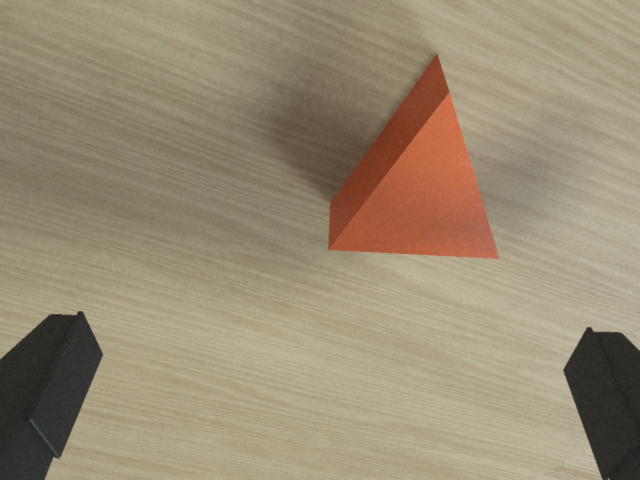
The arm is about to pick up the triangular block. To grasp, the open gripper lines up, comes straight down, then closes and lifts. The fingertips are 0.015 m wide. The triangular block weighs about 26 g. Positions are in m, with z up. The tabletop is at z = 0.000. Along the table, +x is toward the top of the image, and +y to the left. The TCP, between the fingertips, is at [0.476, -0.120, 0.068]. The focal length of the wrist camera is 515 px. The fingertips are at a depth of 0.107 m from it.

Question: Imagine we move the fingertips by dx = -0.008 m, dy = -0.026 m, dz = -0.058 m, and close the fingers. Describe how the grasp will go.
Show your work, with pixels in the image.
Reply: Open fingertips: [256, 199] and [590, 208]
Their height above the table: 0.010 m
Way in: clear.
The fingers overlap it by 0.012 m from their tips.
Width at the pads: 0.047 m
Once gripped, the pads press on it about 25° from head-on.
Weight: about 26 g
Center of mass: [419, 185], 0.008 m horizontally from the middle of where it's gripped
The pads can hold that.
Answer: It's held firmly, and lifts cleanly.
